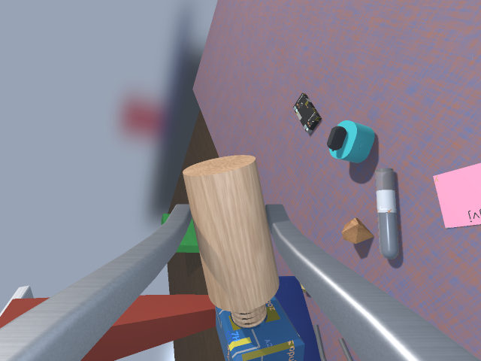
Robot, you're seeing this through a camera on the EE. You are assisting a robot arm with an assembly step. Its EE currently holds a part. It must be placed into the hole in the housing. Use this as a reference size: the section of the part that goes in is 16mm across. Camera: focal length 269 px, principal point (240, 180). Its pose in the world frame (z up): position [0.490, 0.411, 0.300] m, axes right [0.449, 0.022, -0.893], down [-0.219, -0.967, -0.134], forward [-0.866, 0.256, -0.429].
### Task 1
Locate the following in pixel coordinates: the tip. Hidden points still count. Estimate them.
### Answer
(249, 314)

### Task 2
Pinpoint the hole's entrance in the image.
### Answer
(248, 314)

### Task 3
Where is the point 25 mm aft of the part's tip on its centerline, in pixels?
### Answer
(239, 265)

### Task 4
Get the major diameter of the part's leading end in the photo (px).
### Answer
33

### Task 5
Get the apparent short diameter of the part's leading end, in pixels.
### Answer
24

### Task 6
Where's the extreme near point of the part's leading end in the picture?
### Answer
(249, 327)

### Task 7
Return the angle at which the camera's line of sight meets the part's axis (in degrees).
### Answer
48

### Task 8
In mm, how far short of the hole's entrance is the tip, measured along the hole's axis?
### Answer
4.0 mm

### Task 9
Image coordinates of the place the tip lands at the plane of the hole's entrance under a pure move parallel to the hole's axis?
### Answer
(249, 321)

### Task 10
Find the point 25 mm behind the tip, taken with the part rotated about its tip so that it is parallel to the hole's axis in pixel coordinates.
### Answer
(250, 265)

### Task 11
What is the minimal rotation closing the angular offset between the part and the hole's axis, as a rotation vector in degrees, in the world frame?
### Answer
[-8, 5, -4]

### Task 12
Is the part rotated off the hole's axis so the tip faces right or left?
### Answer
right

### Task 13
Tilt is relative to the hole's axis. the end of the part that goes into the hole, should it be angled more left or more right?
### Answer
left

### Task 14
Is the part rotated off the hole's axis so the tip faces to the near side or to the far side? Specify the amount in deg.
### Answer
0 deg

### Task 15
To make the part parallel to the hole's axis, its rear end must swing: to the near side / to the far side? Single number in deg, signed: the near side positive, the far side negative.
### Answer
0

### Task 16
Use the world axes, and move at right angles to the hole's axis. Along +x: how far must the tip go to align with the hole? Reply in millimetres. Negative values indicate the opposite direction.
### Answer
-3.4

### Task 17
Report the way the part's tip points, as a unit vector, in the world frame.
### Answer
[-0.37, -0.84, -0.40]

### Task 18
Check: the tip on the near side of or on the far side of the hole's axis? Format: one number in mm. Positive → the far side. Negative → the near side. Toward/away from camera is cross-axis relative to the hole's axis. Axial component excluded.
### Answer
-4.4

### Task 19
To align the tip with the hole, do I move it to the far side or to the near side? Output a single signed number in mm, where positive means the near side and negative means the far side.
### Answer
-4.4

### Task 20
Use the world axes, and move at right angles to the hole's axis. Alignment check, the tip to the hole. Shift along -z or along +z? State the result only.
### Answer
-z

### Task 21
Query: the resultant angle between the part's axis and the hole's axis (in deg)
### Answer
10
